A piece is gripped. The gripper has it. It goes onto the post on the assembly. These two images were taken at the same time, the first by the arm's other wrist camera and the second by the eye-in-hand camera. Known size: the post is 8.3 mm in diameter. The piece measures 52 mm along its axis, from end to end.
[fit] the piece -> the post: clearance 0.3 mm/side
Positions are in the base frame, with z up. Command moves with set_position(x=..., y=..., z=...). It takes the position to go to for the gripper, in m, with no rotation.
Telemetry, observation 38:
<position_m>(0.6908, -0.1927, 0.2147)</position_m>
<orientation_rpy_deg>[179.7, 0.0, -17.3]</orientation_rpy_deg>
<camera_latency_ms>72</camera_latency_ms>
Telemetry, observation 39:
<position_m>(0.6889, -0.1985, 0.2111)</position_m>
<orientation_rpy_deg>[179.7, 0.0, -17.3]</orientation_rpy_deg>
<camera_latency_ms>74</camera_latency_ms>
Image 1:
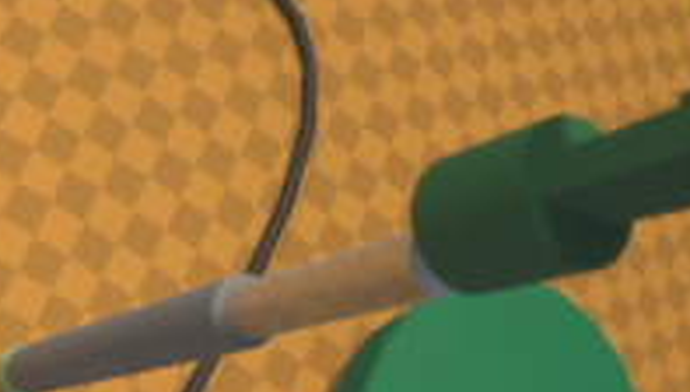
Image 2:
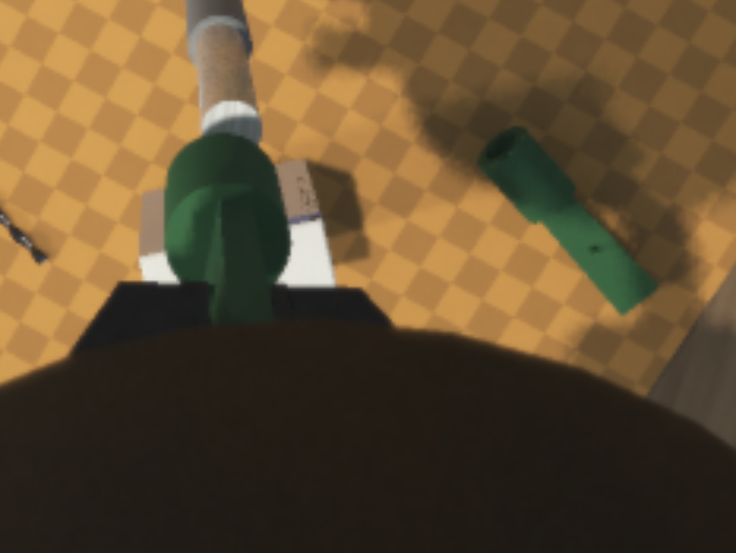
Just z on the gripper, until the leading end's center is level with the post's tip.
set_position(x=0.6889, y=-0.1985, z=0.2002)
